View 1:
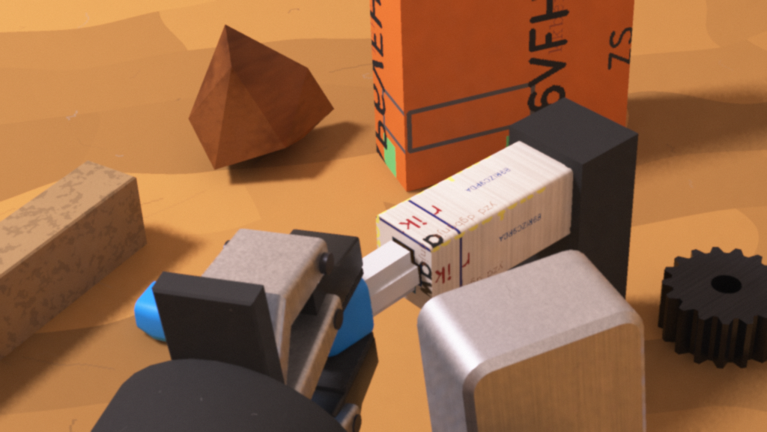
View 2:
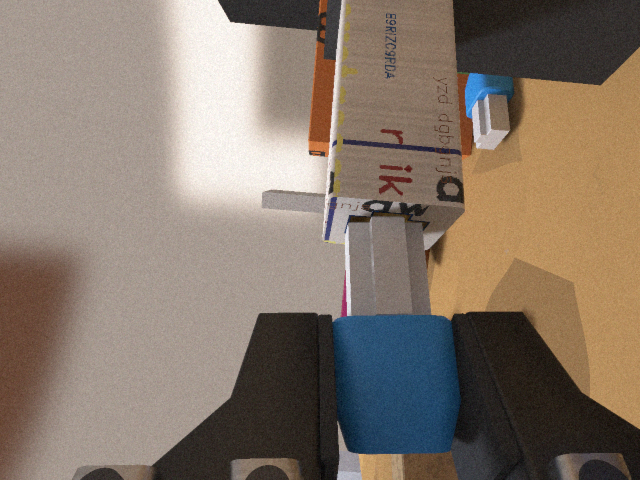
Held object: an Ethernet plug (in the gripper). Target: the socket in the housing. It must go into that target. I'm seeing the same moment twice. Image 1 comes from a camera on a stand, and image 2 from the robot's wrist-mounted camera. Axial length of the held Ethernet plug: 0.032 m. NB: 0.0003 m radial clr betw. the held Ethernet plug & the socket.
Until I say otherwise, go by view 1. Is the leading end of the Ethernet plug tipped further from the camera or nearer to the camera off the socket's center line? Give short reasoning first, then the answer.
Leading end at (403, 264)
10 mm back along its center line: (371, 285)
If it were straight, that would be at (371, 282)
The difference has a component of 1.2 px further from the camera
At about 2.13 px/mm, that's 1.2 / 2.13 = 0.6 mm
Its tail end leans asin(0.6 / 10) = 3° that way, so its leading end points nearer to the camera
=> Nearer
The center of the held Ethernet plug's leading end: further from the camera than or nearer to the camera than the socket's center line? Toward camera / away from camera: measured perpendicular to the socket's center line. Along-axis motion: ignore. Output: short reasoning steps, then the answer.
View 1: leading end at (403, 264), socket at (404, 265)
View 2: leading end at (381, 229), socket at (384, 227)
Let g be the gap along the axis, d the offset away from view 1's camera, and s the offset downward in view 1
s ≈ -0.1 mm
In view 1 it looks 0.1 mm out along the axis: 0.86 g + 0.52 d = 0.1
In view 2 it looks -0.6 mm across the axis (right is positive): 0.55 d + 0.84 s = -0.6
Solving: g = 0.7 mm, d = -0.9 mm
=> Nearer
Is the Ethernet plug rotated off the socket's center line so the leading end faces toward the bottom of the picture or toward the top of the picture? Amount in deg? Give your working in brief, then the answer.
Leading end at (403, 264)
10 mm back along its center line: (371, 285)
If it were straight, that would be at (371, 282)
The difference has a component of 2.5 px toward the bottom of the picture
At about 4.31 px/mm, that's 2.5 / 4.31 = 0.6 mm
Its tail end leans asin(0.6 / 10) = 3° that way, so its leading end points toward the top of the picture
=> 3 deg up
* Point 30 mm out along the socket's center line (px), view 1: (304, 320)
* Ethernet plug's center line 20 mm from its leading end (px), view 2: (389, 355)
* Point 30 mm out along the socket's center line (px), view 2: (381, 424)
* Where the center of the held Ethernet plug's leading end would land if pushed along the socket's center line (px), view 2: (381, 226)
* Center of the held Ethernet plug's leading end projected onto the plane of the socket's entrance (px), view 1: (405, 263)
